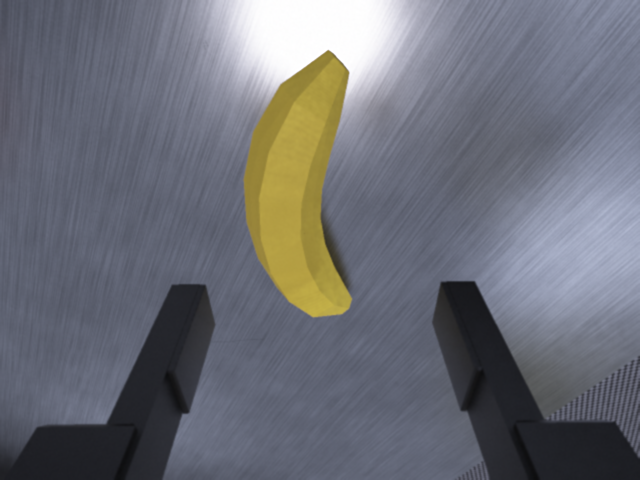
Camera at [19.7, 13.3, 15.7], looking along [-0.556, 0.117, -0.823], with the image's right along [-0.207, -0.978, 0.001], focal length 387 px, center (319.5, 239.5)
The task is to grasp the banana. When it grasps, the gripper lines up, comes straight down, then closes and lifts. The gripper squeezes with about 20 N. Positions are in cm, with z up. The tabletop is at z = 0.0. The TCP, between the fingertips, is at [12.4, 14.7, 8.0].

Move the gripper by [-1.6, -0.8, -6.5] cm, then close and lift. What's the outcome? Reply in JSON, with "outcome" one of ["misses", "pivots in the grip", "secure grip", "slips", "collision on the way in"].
{"outcome": "collision on the way in"}
